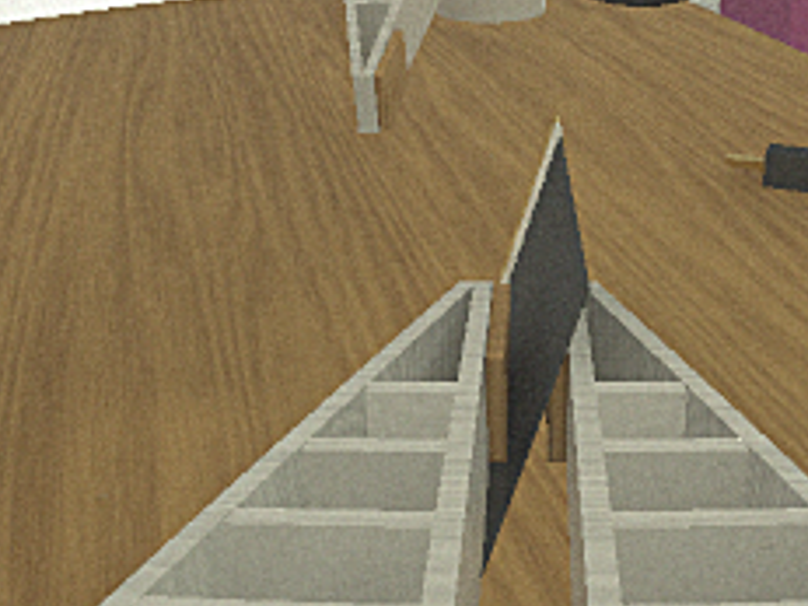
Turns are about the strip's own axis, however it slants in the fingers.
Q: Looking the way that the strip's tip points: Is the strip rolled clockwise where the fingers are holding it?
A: yes
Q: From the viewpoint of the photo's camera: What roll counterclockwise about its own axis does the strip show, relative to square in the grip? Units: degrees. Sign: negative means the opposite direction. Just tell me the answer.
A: -18
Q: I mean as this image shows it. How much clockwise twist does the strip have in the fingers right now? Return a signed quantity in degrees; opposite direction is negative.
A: 18
